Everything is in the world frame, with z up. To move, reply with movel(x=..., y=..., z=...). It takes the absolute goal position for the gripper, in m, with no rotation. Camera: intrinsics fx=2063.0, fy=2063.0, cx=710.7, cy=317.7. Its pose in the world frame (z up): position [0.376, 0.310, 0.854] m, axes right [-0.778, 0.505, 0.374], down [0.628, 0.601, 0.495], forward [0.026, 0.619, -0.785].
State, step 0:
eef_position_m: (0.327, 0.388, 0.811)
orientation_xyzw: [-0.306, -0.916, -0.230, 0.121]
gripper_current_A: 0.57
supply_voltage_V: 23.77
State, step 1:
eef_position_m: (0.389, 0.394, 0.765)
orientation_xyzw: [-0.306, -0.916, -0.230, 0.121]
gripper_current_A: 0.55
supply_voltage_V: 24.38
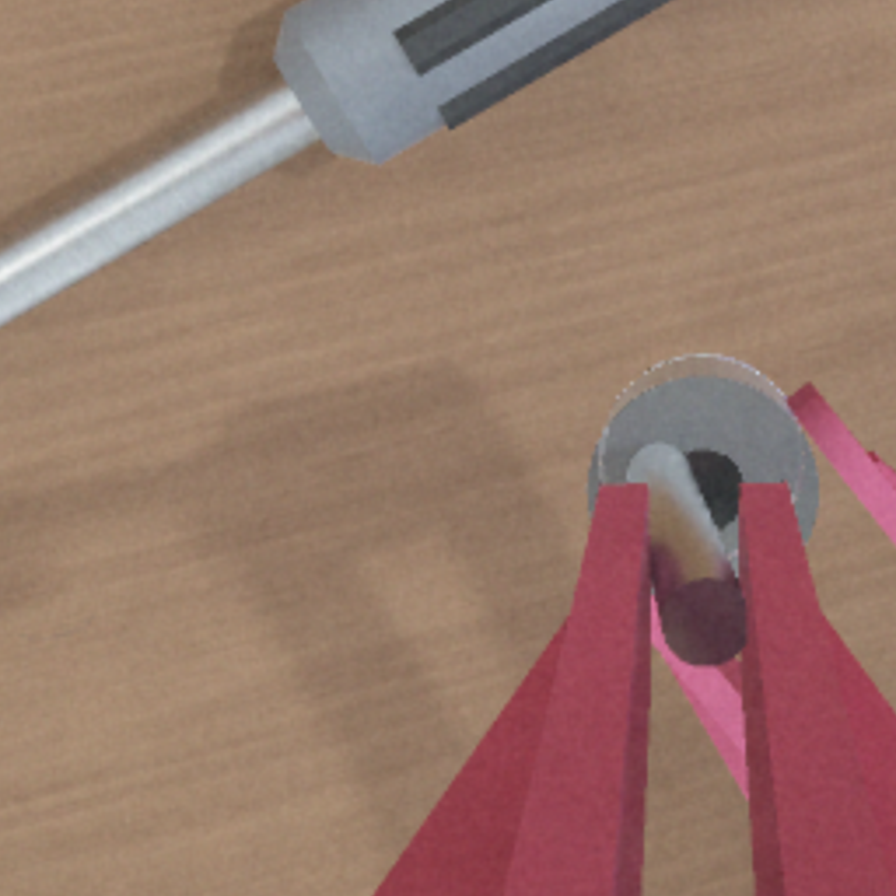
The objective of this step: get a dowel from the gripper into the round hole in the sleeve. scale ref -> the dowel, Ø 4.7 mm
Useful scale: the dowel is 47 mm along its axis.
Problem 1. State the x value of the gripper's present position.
0.389 m

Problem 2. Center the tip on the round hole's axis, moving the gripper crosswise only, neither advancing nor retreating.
movel(x=0.387, y=0.397, z=0.767)

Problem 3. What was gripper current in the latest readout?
0.55 A

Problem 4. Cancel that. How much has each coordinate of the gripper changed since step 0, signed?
(0.062, 0.006, -0.046)
